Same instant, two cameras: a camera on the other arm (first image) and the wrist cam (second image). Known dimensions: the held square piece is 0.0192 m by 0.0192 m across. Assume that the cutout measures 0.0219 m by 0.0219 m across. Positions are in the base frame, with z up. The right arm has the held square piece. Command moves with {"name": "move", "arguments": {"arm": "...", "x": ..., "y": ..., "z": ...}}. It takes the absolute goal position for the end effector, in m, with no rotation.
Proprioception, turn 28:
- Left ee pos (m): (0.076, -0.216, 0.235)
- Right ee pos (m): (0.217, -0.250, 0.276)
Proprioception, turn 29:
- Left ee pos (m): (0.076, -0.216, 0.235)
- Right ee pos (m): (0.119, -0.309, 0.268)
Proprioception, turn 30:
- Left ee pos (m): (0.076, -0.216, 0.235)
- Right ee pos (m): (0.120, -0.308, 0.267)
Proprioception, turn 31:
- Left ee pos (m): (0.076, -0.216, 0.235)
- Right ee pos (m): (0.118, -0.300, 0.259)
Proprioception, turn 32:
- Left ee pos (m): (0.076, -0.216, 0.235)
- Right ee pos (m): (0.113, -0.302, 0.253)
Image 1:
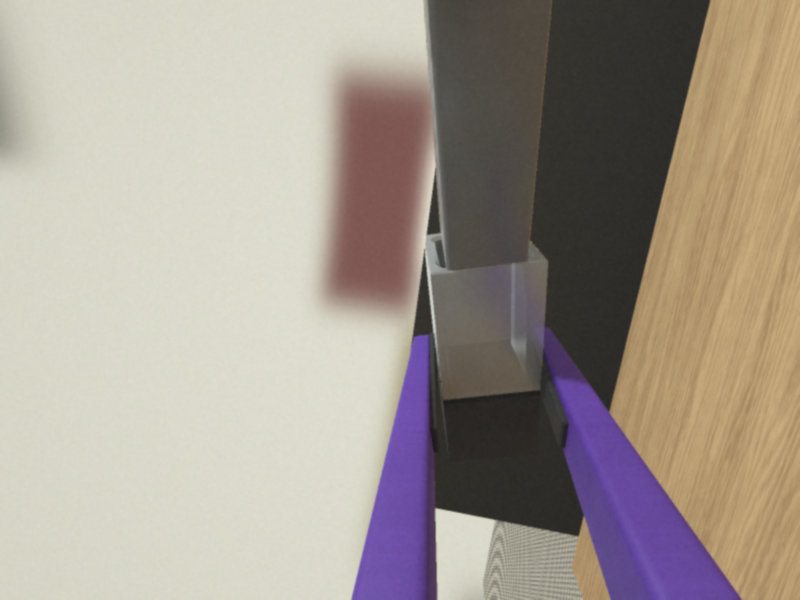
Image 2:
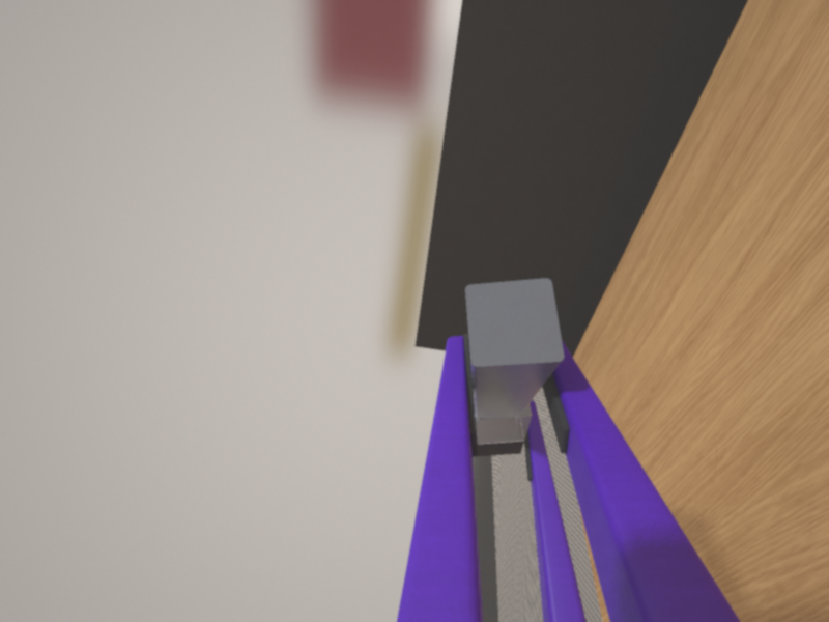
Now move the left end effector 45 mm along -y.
{"name": "move", "arguments": {"arm": "left", "x": 0.076, "y": -0.261, "z": 0.235}}
